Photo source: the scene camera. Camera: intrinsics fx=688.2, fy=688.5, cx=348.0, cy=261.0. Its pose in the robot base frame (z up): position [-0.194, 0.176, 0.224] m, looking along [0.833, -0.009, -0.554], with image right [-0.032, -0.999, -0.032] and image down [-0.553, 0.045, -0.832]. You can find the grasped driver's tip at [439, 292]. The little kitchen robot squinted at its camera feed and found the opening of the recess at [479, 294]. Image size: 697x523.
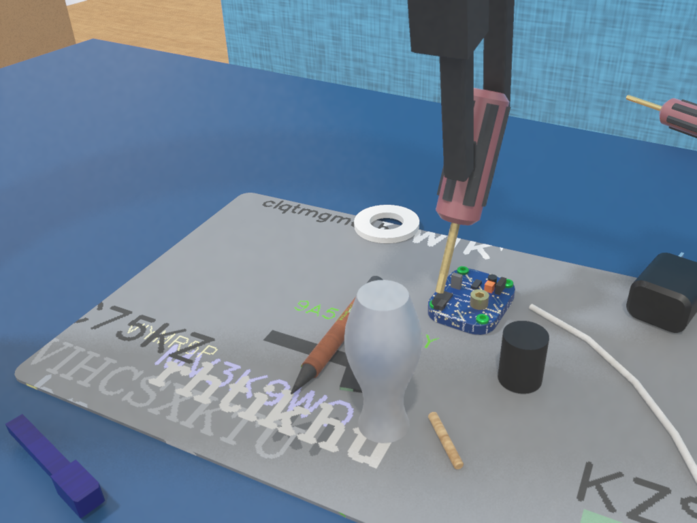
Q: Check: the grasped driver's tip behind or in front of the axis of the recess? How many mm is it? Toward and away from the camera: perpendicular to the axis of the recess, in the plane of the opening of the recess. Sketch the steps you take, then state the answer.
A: Bottom at [439, 292], recess at [479, 294]
Gap along the axis ≈ 8.4 mm
Pushed straight in, it lands at [438, 305]
Its miss has a component of 14.1 px toward the viewer
Scale that way ≈ 1.18 px/mm
Offset = 14.1 / 1.18 = 11.9 mm
So: 11.9 mm in front
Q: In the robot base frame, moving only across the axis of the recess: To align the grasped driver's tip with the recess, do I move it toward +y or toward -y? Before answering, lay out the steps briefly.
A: Move to the right ≈ 20.2 mm, along [-0.21, -0.98, 0.00]
Move away from the viewer ≈ 11.9 mm, along [0.98, -0.21, 0.00]
y: 20.2 × -0.98 + 11.9 × -0.21 = -22.3 mm
So: -y
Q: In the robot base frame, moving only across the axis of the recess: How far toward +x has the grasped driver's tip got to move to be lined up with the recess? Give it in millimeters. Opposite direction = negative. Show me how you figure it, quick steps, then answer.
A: Move to the right ≈ 20.2 mm, along [-0.21, -0.98, 0.00]
Move away from the viewer ≈ 11.9 mm, along [0.98, -0.21, 0.00]
x: 20.2 × -0.21 + 11.9 × 0.98 = 7.4 mm
So: 7.4
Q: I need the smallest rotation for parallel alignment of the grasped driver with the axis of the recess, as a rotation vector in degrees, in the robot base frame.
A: [-13, -16, 0]
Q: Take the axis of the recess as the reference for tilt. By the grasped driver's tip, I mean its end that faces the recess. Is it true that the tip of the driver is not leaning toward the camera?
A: No
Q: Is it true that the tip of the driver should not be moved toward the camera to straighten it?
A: Yes
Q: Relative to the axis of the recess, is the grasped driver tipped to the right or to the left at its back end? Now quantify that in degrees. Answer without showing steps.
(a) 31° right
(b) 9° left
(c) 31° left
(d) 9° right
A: d
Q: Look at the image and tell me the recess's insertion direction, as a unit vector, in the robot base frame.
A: [0.00, 0.00, -1.00]
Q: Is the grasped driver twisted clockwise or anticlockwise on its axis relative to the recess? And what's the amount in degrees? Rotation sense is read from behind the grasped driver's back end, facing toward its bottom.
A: Unclear from this view: somewhere between 11° clockwise and 37° anticlockwise. I'd look again from closer, or from another side.
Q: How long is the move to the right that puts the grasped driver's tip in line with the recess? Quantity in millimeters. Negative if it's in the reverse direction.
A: 20.2
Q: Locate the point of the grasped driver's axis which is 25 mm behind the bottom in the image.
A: [450, 244]
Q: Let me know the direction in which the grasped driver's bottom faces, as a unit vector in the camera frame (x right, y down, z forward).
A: [-0.18, 0.94, 0.29]
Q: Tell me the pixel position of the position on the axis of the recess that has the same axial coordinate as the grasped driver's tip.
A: [481, 281]
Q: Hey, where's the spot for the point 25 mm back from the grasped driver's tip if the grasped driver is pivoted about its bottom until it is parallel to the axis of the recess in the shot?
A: [441, 249]
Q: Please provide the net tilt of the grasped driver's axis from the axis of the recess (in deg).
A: 21
